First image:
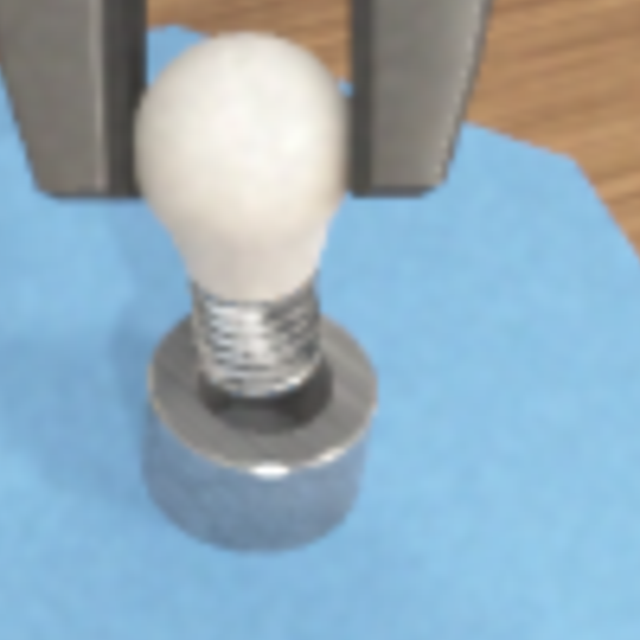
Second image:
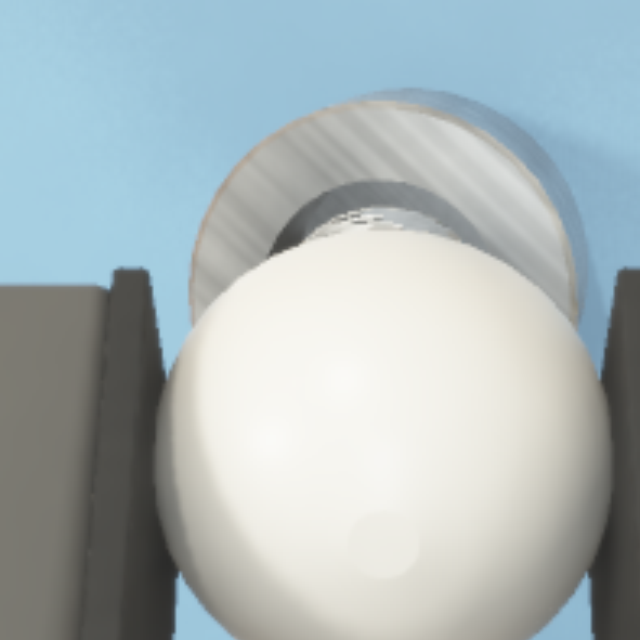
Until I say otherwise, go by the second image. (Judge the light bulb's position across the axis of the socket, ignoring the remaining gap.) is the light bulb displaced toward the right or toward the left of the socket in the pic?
toward the right
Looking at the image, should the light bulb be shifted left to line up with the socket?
Yes
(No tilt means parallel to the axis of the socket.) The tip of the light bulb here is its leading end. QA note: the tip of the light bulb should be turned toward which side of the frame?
Right
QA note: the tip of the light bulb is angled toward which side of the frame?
Left
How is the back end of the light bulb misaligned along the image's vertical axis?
Tilted down
